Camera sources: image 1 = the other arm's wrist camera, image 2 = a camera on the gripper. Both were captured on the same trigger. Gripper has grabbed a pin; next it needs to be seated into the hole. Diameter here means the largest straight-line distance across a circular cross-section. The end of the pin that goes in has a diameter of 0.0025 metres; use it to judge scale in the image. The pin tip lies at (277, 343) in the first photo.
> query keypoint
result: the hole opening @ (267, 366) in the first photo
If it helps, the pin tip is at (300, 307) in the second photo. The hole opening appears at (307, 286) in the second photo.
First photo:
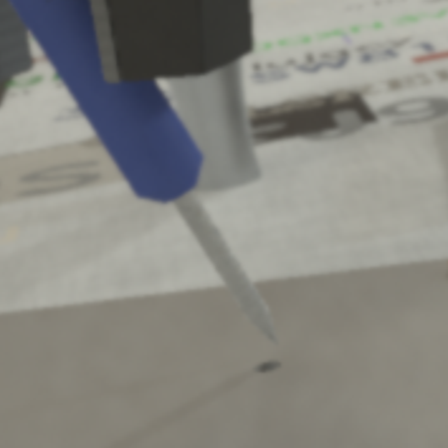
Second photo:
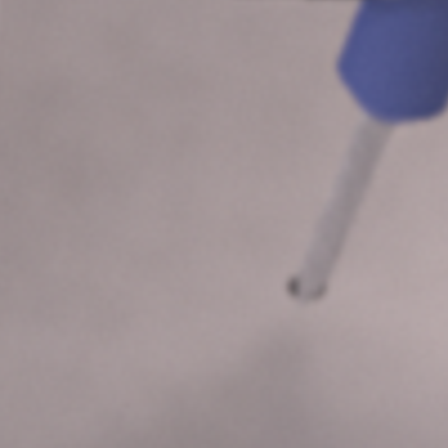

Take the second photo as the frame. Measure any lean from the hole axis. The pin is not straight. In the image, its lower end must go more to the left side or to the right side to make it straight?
right
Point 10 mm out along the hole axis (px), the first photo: (249, 276)
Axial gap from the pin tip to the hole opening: 1 mm
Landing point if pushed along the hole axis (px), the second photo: (300, 318)
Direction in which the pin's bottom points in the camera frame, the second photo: [-0.36, 0.69, 0.62]
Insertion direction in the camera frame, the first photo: [0.16, 0.95, 0.28]
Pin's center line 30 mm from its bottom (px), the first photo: (123, 103)

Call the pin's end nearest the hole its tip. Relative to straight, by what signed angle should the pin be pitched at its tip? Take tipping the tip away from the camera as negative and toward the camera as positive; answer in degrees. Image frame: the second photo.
-3°
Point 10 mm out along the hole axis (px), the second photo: (300, 188)
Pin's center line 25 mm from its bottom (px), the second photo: (412, 35)

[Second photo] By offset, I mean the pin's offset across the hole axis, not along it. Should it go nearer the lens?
No

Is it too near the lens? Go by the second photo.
Yes
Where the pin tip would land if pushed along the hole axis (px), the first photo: (279, 354)
